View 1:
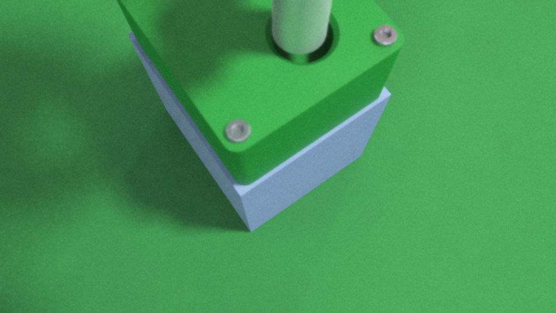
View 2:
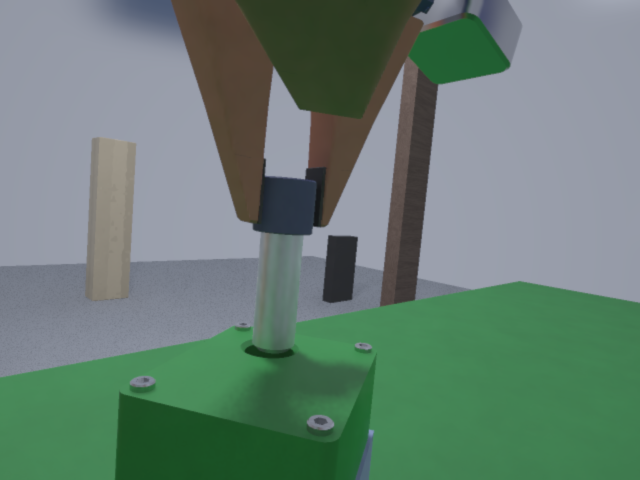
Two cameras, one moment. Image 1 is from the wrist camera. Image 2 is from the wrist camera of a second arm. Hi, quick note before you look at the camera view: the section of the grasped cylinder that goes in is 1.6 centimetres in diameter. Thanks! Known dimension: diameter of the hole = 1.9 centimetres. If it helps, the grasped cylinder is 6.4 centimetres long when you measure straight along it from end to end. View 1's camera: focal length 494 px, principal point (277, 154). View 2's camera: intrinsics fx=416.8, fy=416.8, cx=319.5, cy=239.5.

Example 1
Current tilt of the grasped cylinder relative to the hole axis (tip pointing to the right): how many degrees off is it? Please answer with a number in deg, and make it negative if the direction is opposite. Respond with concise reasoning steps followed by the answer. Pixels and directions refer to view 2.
Tip at (272, 347)
50 mm back along its center line: (283, 216)
If it were straight, that would be at (283, 216)
The difference has a component of 0.1 px to the right
At about 2.7 px/mm, that's 0.1 / 2.7 = 0.0 mm
Its top leans asin(0.0 / 50) = 0° that way
So: 0

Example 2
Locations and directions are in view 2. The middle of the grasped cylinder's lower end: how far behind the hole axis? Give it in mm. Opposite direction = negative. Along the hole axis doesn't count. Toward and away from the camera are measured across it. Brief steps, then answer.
View 2: tip at (272, 347), hole at (269, 347)
View 1: tip at (299, 34), hole at (302, 32)
Let g be the gap along the axis, d the offset away from view 2's camera, and s the offset to the right in view 2
s ≈ 1.2 mm
In view 2 it looks 0.0 mm out along the axis: 0.94 g + 0.33 d = 0.0
In view 1 it looks -1.0 mm across the axis (right is positive): 0.88 d - 0.48 s = -1.0
Solving: g = 0.2 mm, d = -0.5 mm
So: -0.5
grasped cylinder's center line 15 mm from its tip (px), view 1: (301, 3)
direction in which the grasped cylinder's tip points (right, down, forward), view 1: [0.00, 0.32, 0.95]
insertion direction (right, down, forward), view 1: [0.00, 0.32, 0.95]
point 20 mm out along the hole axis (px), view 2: (274, 296)
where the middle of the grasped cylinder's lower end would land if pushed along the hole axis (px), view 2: (272, 348)
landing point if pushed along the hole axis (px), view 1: (299, 34)
